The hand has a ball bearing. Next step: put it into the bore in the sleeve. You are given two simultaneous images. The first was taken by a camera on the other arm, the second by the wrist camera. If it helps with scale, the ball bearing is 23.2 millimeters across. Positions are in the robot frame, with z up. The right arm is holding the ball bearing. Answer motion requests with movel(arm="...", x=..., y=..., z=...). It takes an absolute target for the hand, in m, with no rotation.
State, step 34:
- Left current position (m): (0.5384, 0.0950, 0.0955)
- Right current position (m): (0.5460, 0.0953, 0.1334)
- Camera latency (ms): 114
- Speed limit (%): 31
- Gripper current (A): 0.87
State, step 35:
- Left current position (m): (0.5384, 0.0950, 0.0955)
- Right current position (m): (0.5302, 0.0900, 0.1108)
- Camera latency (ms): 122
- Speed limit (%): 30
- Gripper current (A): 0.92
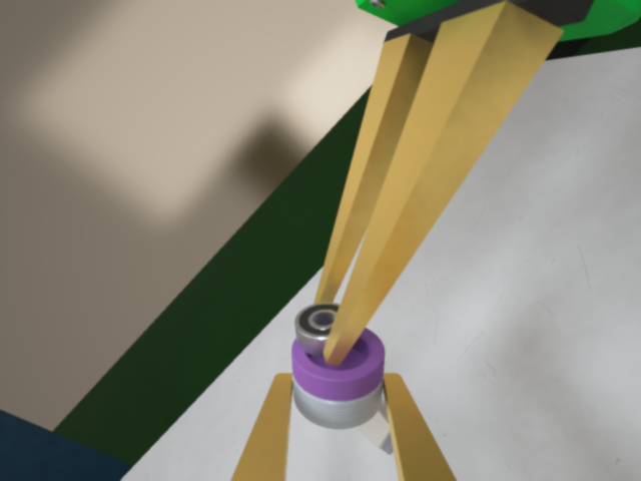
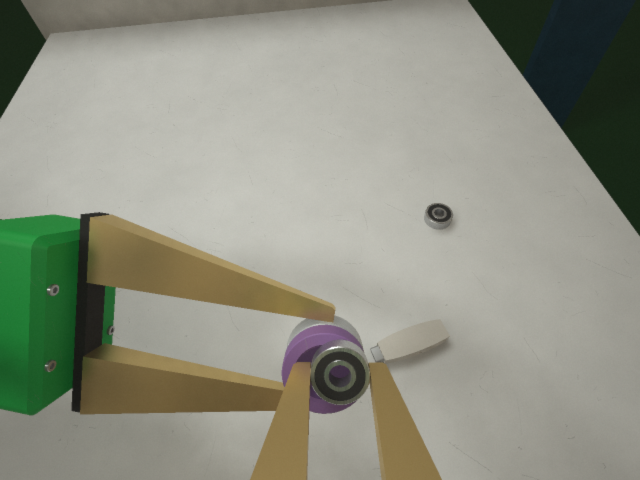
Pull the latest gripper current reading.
0.92 A
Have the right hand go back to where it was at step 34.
movel(arm="right", x=0.5460, y=0.0953, z=0.1334)
